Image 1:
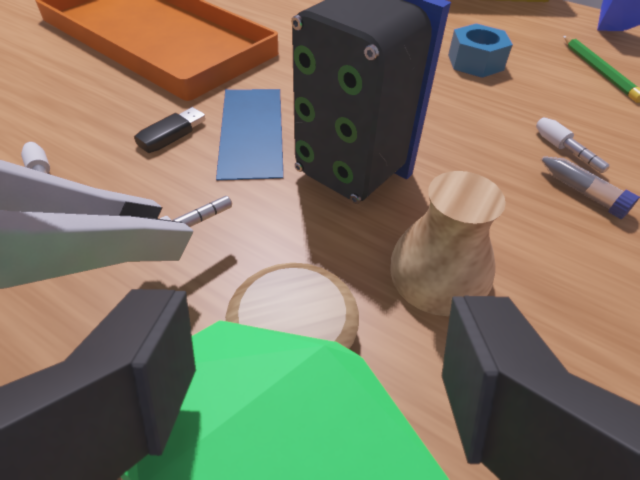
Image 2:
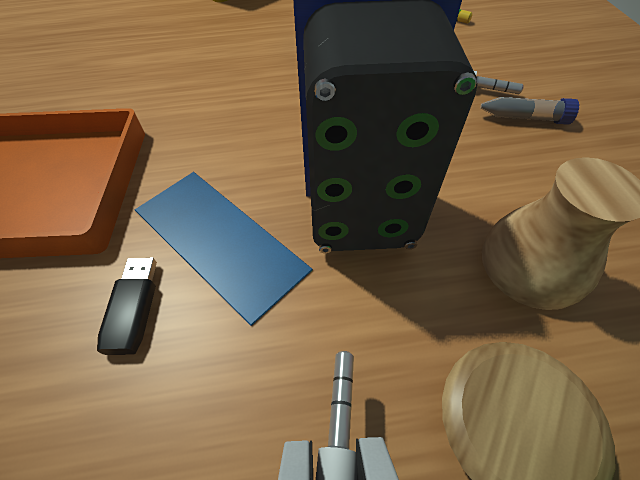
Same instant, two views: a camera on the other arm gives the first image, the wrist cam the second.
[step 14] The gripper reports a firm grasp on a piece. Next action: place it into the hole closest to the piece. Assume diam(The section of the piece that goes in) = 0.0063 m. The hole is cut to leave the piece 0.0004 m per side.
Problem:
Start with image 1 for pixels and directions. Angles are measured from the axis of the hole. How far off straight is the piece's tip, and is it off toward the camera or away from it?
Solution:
2°, toward the camera
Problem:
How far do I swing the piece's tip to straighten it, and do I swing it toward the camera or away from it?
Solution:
2°, away from the camera
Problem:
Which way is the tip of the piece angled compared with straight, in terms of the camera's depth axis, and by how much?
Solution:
Toward the camera, 2°
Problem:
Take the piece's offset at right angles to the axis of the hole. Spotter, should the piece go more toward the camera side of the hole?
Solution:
No
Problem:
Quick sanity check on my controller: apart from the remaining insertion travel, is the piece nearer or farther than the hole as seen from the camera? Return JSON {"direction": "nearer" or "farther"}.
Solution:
{"direction": "nearer"}
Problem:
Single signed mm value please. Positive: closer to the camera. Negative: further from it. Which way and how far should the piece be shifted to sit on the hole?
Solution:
-2.3
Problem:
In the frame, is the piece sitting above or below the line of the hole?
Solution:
Above
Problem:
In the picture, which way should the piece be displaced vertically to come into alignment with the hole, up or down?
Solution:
Down
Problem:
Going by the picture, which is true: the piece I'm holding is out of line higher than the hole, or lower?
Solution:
higher
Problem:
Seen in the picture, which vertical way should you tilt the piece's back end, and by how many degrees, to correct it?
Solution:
Down, 9°
